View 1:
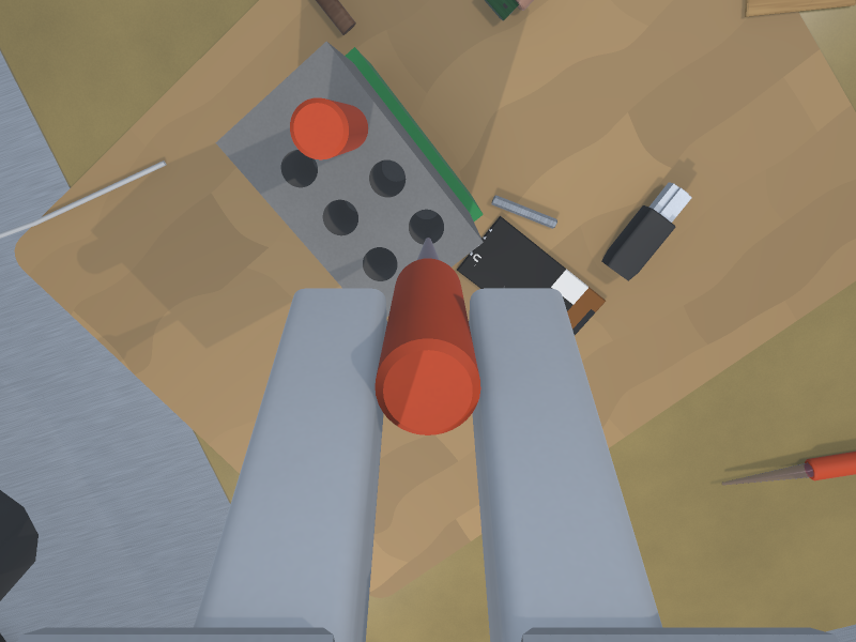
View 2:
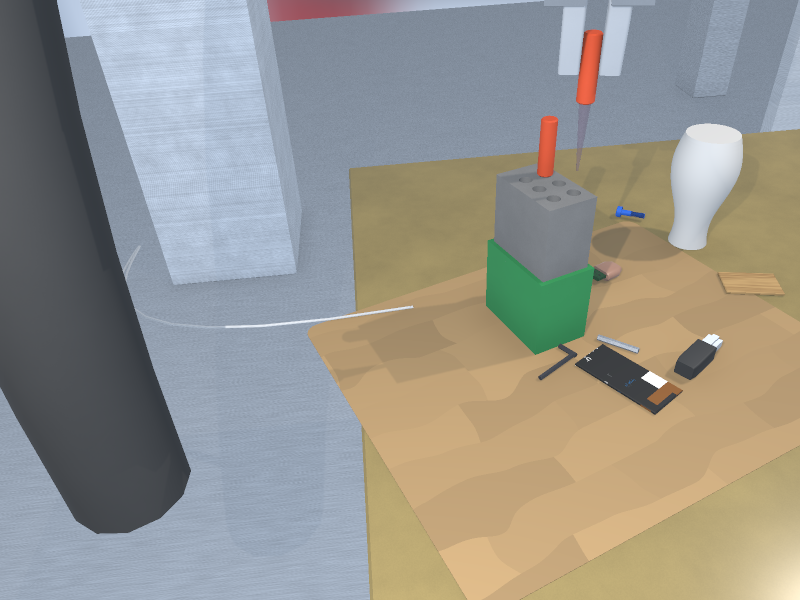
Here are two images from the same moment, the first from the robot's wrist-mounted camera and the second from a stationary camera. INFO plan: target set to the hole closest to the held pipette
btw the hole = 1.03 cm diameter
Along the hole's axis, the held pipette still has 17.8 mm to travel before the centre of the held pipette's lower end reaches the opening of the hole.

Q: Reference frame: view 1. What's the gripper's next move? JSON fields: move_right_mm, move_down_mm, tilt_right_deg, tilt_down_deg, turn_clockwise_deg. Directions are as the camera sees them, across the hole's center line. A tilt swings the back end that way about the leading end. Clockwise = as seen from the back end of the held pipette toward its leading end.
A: {"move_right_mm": -0.5, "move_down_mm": -0.6, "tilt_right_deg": 0, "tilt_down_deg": 0, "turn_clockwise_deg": 0}
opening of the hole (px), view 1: (426, 227)
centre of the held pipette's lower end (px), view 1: (428, 240)
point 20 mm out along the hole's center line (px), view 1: (426, 240)
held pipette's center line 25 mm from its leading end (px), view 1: (428, 261)
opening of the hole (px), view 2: (573, 192)
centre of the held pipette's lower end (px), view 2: (577, 170)
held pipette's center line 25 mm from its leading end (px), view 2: (581, 136)
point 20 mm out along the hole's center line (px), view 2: (576, 167)
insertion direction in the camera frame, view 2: [0.05, 0.80, 0.60]
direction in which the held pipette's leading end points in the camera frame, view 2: [0.05, 0.80, 0.60]
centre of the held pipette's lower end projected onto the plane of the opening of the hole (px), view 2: (574, 193)
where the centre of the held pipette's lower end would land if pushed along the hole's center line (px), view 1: (428, 229)
